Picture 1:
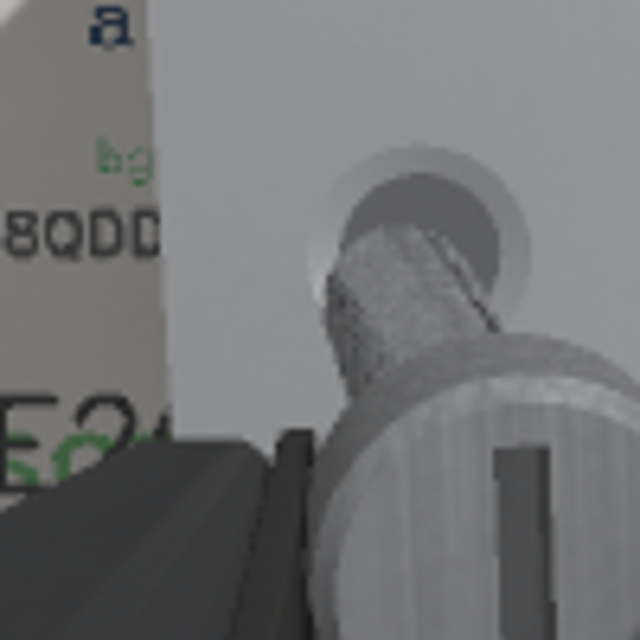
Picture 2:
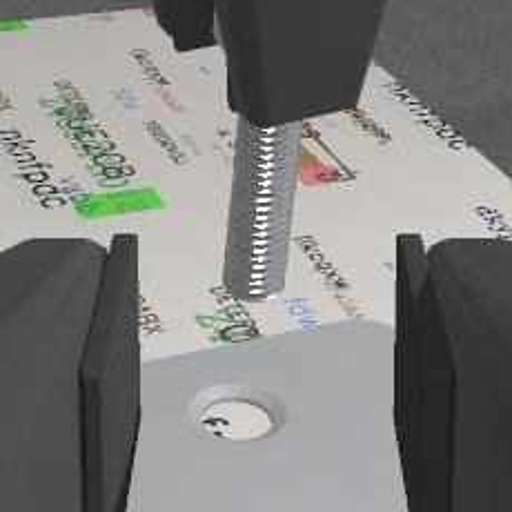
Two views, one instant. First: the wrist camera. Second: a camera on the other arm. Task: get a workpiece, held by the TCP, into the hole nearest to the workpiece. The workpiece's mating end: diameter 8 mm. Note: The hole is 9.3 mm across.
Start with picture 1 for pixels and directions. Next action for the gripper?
Swing the workpiece's tail end 8 deg to the left and 3 deg toward the top of the picture, pivoting on its tip. Shift the workpiece 1.0 mm toward the bottom of the picture. Then push it straight in.
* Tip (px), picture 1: (398, 299)
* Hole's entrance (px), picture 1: (419, 256)
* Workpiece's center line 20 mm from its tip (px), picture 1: (445, 406)
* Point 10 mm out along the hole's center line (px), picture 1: (413, 287)
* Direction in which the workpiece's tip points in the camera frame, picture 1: [-0.14, -0.17, 0.97]
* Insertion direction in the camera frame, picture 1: [0.00, -0.12, 0.99]
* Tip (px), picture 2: (253, 283)
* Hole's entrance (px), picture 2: (237, 412)
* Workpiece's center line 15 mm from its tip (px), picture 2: (263, 187)
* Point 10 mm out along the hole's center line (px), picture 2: (242, 346)
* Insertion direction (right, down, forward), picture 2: [-0.07, 0.92, 0.39]
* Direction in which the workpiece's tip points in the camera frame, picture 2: [-0.08, 0.84, 0.53]
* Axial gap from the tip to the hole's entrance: 18.8 mm
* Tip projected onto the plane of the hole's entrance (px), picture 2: (243, 408)
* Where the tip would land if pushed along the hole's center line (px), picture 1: (411, 238)
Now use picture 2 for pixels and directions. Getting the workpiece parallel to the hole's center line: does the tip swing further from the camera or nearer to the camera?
Nearer
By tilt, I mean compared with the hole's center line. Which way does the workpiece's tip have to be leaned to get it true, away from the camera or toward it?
Toward
